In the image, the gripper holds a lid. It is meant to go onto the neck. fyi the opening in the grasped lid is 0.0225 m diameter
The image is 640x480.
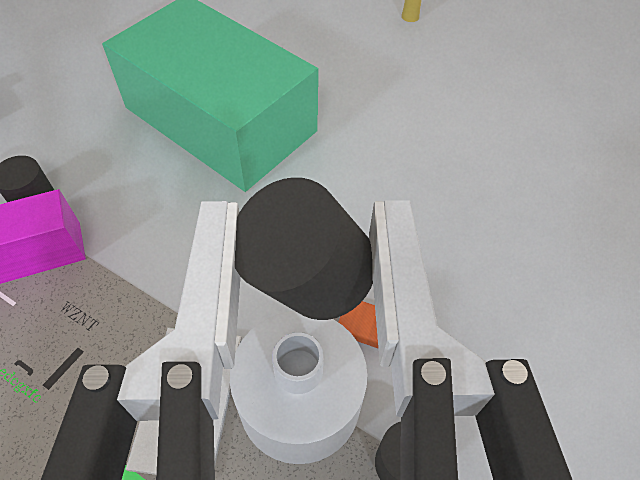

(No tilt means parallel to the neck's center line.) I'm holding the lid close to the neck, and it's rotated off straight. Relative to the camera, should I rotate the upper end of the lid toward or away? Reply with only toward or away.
away
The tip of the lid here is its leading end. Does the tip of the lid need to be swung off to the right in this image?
No.
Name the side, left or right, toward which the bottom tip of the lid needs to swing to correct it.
left
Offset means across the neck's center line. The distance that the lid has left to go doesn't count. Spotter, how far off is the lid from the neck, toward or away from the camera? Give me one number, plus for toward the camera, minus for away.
+13 mm
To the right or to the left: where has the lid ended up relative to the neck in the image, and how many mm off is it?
To the right, 9 mm
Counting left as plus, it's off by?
-9 mm
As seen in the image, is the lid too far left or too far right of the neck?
Too far right
